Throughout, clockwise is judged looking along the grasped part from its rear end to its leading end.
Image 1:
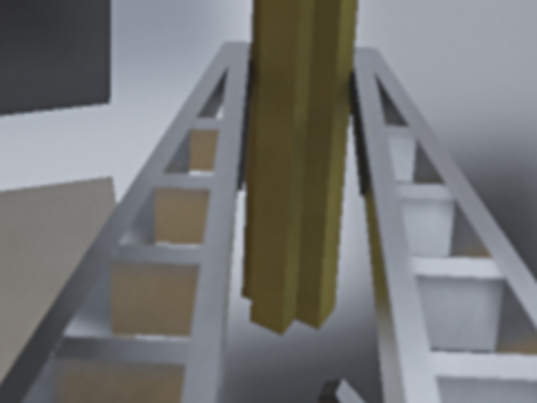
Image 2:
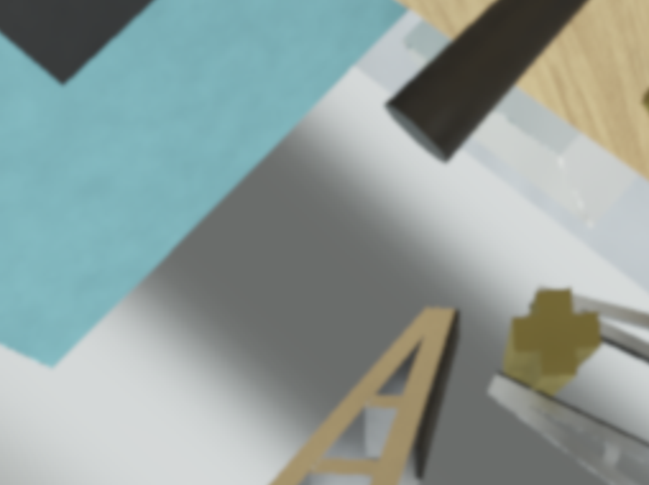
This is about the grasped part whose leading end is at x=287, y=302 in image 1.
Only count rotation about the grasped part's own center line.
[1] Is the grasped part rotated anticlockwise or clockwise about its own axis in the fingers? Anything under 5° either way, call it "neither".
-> Clockwise
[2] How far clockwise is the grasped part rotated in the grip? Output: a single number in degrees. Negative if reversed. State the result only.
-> 29
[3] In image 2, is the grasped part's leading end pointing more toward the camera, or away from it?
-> Toward
